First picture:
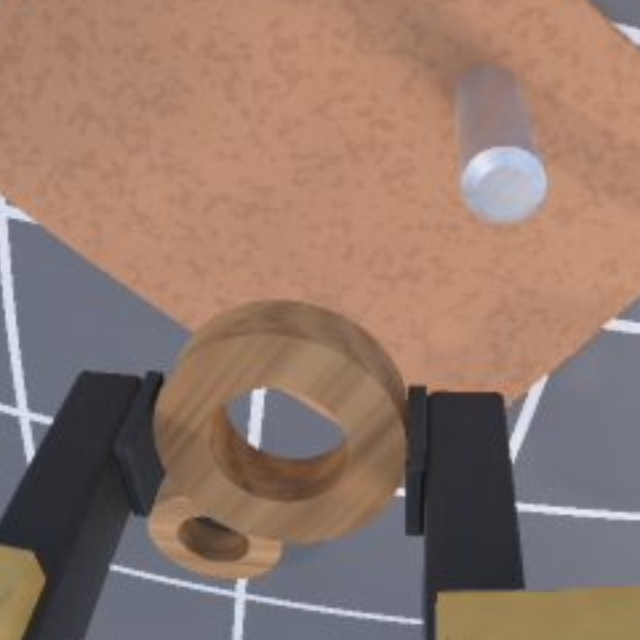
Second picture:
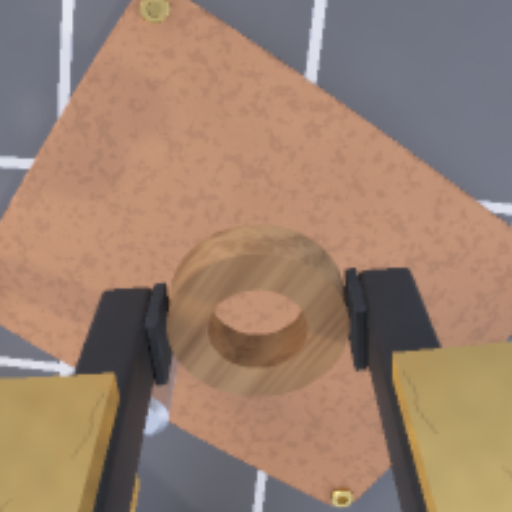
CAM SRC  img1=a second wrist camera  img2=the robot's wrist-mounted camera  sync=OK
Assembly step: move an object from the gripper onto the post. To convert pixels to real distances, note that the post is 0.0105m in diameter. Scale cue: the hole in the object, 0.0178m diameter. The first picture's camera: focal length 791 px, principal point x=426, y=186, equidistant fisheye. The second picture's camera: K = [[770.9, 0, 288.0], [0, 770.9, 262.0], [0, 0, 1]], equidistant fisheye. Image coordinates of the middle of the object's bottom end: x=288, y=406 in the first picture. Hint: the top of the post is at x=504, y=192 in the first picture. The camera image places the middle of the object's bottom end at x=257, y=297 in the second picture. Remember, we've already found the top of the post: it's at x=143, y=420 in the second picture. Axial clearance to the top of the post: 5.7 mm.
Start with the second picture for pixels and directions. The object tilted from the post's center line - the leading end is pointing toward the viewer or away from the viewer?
toward
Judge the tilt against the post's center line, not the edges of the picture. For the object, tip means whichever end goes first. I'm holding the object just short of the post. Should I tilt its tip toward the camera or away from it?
Away from the camera.
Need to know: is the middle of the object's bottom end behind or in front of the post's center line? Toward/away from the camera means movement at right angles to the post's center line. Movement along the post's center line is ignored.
in front
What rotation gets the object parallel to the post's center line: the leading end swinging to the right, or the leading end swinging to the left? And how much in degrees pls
2° right
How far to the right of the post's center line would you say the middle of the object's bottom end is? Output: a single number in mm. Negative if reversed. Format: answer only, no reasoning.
19
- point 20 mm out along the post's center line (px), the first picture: x=521, y=285
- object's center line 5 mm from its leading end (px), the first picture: x=283, y=426
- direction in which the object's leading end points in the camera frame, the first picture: [-0.01, -0.29, 0.96]
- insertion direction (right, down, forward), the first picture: [0.00, -0.45, 0.89]
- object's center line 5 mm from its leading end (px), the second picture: x=257, y=314
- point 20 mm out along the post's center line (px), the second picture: x=131, y=480
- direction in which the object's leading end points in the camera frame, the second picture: [-0.04, -0.56, 0.83]
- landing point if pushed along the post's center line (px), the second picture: x=257, y=284
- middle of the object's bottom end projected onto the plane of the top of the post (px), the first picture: x=294, y=379
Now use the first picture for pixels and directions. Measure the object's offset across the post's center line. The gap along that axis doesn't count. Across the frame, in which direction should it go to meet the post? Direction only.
right
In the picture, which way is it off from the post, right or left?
left
